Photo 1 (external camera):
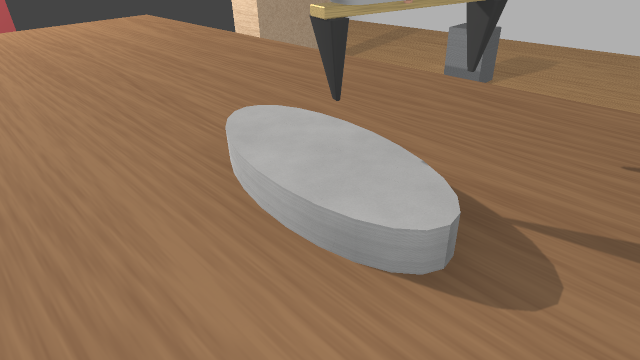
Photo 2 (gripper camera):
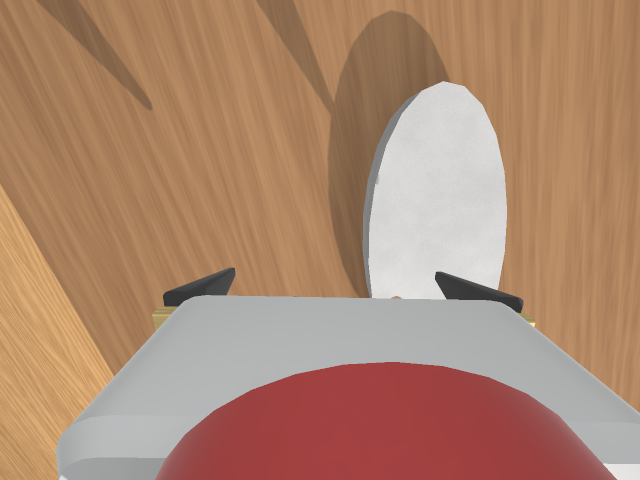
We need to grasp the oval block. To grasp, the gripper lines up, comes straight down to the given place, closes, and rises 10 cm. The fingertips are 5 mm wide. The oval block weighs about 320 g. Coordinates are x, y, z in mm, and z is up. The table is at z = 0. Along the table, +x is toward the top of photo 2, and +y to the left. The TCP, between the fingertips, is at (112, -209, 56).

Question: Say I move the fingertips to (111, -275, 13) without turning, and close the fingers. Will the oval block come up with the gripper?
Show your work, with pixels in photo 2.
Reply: Open fingertips: (351, 247) and (506, 250)
Their height above the table: 13 mm
Way in: clear.
The fingers overlap it by 12 mm from their tips.
Width at the pads: 87 mm
Once gripped, the pads press on it head-on.
Weight: about 320 g
Center of mass: (428, 251), 2 mm horizontally from the middle of where it's gripped
The pads can hold that.
Answer: Yes.
